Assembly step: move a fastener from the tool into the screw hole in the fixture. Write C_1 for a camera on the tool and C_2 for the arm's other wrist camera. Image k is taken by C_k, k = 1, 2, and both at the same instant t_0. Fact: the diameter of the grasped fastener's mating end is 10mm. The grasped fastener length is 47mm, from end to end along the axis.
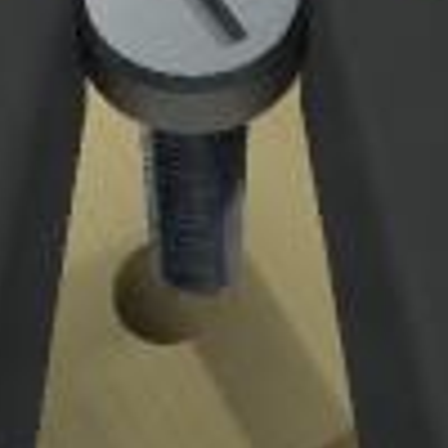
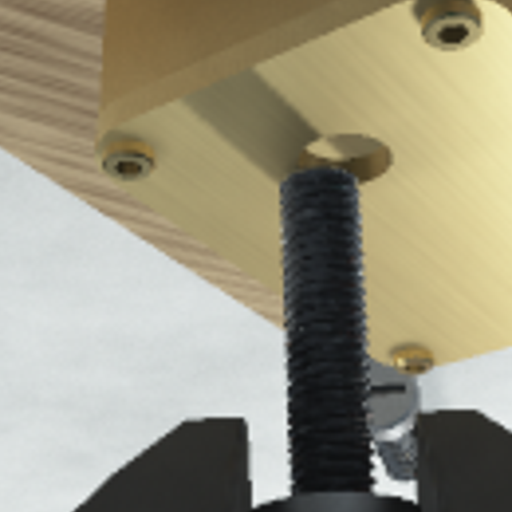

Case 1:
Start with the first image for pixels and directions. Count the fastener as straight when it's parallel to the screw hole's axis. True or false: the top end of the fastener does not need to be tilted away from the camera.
True

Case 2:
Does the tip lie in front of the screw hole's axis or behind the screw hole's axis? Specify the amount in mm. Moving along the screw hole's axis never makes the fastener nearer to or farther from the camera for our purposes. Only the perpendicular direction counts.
behind, 4 mm

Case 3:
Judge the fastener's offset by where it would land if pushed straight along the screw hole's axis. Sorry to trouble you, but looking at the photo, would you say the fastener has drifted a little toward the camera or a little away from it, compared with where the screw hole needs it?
away

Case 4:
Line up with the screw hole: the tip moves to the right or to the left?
left

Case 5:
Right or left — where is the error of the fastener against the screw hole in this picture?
Right
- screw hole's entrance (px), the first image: x=166, y=292
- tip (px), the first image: x=196, y=255
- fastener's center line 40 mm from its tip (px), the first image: x=192, y=38
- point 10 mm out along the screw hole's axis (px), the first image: x=164, y=257
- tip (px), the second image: x=319, y=182
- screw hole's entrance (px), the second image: x=345, y=160
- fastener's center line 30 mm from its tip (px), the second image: x=330, y=420
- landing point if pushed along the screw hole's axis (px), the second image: x=319, y=178
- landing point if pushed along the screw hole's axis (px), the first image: x=196, y=257

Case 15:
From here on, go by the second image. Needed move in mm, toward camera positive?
4 mm
